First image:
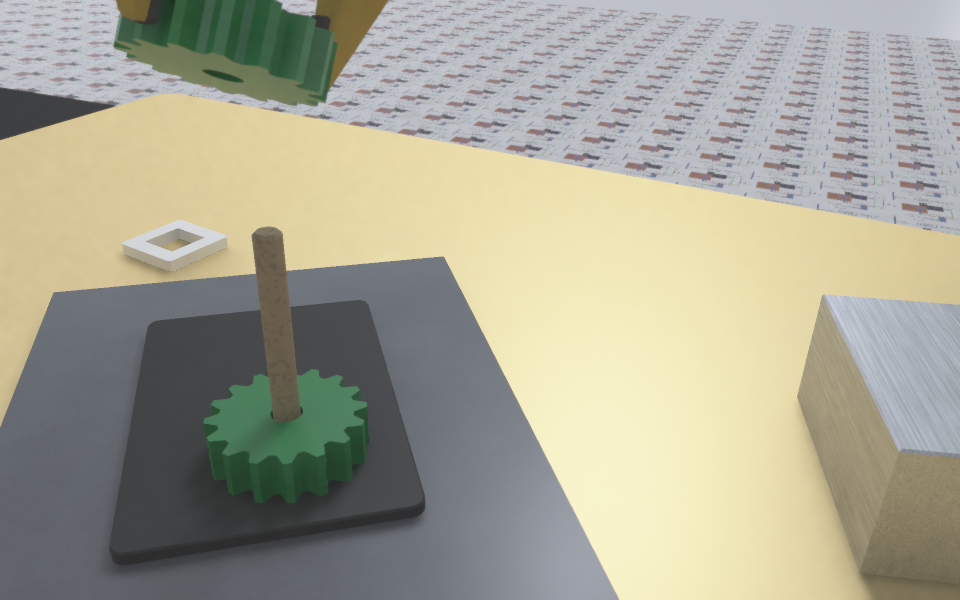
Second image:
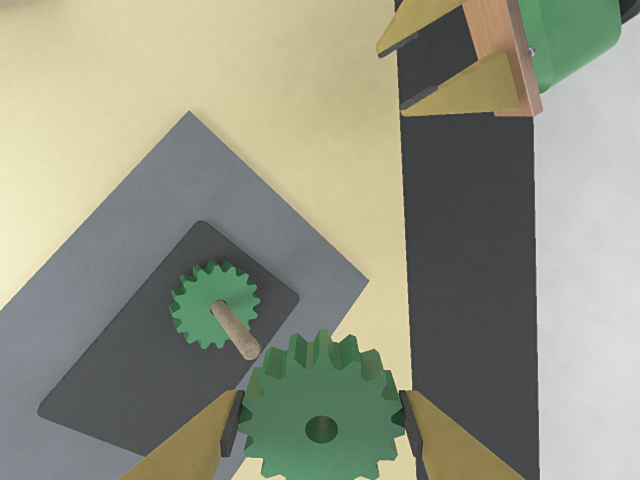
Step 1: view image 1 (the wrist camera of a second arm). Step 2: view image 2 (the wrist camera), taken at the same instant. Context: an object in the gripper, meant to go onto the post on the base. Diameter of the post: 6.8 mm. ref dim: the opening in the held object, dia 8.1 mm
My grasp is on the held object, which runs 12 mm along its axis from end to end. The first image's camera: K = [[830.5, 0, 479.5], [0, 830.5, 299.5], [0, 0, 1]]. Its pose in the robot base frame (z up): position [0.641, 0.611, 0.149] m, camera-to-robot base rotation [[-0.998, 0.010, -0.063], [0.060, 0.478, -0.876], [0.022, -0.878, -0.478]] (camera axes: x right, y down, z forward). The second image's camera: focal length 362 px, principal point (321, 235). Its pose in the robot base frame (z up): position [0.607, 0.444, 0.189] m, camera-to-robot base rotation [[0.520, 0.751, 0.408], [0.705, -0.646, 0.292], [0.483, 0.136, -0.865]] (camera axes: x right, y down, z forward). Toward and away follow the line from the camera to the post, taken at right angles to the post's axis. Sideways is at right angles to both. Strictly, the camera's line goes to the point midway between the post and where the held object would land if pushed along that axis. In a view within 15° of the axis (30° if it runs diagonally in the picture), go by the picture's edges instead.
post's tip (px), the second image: (252, 351)
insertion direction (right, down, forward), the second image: [-0.48, -0.14, 0.87]
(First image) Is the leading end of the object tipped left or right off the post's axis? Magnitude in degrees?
18° left
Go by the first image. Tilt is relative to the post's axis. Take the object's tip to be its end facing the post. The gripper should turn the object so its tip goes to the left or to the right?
So the tip goes to the right.
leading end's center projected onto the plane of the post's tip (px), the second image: (273, 343)
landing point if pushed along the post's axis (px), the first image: (244, 244)
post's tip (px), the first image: (266, 231)
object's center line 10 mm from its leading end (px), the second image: (321, 423)
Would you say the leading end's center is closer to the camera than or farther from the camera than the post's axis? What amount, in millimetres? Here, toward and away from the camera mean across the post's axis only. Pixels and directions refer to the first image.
6 mm closer
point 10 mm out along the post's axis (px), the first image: (262, 189)
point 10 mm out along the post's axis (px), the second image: (262, 364)
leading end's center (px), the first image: (223, 76)
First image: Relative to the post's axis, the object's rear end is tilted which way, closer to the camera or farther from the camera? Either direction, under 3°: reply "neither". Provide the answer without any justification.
farther
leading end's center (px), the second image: (321, 396)
